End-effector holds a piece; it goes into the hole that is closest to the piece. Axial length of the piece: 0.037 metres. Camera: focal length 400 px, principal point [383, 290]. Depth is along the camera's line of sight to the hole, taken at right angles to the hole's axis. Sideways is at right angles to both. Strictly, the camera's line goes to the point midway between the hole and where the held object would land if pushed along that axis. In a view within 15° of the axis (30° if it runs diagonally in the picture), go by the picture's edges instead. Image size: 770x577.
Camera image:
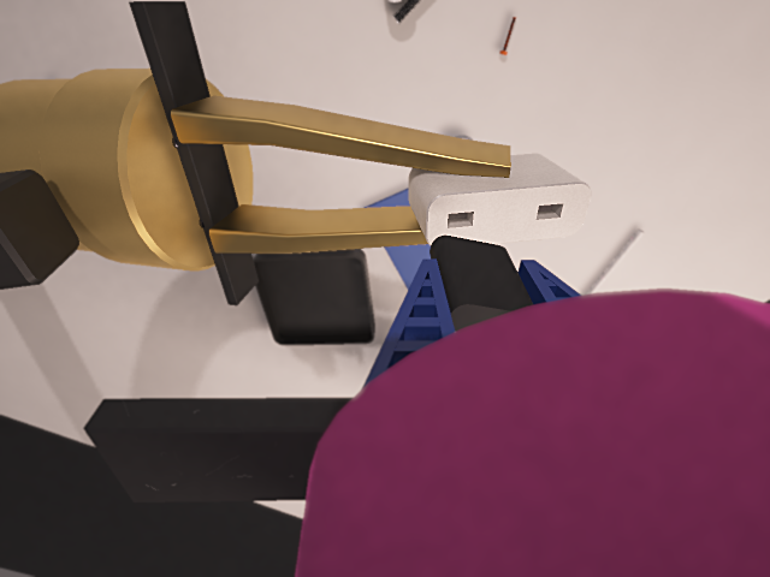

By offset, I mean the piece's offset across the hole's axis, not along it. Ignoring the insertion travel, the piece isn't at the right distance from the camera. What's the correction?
Bring it closer to the camera.
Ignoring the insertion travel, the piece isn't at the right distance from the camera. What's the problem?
It's too far from the camera.
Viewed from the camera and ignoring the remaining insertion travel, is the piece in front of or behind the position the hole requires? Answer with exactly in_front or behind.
behind
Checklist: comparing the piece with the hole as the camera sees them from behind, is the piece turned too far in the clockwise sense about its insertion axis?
Yes
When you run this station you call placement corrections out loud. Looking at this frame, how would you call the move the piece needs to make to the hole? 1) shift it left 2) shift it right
2
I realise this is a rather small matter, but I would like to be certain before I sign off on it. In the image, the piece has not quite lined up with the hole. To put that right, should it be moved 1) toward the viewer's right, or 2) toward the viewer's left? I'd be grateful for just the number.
1
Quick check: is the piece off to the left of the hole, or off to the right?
It's off to the left.
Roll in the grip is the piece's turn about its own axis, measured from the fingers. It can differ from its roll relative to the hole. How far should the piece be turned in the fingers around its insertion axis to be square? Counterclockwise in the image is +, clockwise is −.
11.5°
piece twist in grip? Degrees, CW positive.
+11.5°
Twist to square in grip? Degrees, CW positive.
-11.5°
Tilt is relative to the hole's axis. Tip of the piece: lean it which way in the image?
Left
